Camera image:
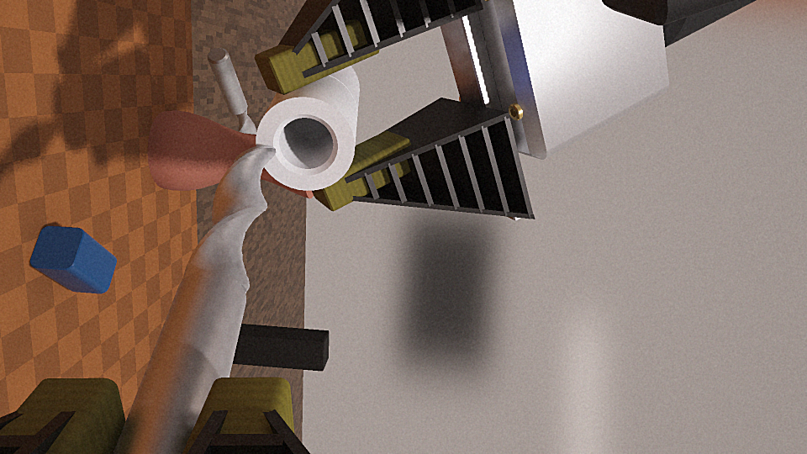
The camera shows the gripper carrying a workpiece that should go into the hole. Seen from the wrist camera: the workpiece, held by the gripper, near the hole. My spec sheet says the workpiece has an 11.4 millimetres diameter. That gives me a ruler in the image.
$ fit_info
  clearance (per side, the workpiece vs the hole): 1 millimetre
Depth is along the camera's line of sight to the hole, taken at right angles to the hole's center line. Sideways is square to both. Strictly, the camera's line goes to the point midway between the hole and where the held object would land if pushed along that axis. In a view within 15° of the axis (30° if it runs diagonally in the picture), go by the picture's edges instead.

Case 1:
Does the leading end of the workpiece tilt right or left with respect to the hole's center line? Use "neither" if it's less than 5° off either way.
neither
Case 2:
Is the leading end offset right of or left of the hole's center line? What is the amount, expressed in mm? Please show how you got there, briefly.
Leading end at (254, 157), hole at (305, 145)
Gap along the axis ≈ 1.5 mm
Pushed straight in, it lands at (256, 154)
Its miss has a component of 42.7 px left
Scale that way ≈ 4.15 px/mm
Offset = 42.7 / 4.15 = 10.3 mm
Answer: 10.3 mm left
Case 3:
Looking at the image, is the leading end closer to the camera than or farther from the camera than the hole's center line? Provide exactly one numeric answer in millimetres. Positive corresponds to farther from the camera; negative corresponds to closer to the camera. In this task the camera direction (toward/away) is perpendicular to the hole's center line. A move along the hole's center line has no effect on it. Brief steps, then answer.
Leading end at (254, 157), hole at (305, 145)
Gap along the axis ≈ 1.5 mm
Pushed straight in, it lands at (256, 154)
Its miss has a component of 27.6 px farther from the camera
Scale that way ≈ 3.75 px/mm
Offset = 27.6 / 3.75 = 7.4 mm
Answer: 7.4
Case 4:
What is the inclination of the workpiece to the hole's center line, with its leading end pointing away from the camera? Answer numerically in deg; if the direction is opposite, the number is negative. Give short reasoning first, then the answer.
Leading end at (254, 157)
50 mm back along its center line: (217, 278)
If it were straight, that would be at (204, 259)
The difference has a component of 13.8 px farther from the camera
At about 4.82 px/mm, that's 13.8 / 4.82 = 2.9 mm
Its tail end leans asin(2.9 / 50) = 3° that way, so its leading end points closer to the camera
Answer: -3
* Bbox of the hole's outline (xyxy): [278, 119, 332, 170]
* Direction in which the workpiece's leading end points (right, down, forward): [-0.08, -0.53, 0.84]
